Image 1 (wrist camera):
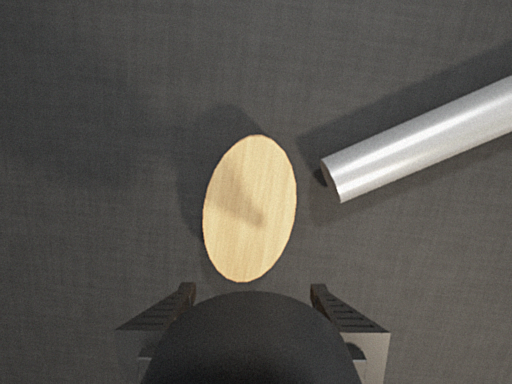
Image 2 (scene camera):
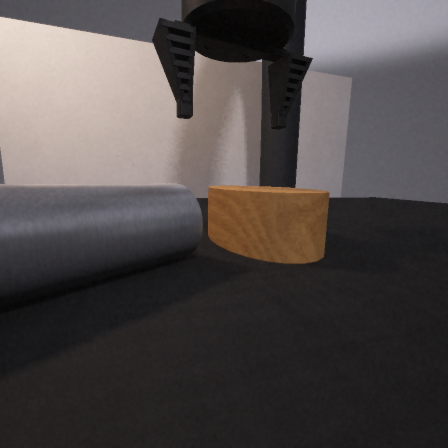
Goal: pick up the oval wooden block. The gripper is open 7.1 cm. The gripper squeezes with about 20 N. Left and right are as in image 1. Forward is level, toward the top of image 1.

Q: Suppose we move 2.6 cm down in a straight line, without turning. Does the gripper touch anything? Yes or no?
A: No
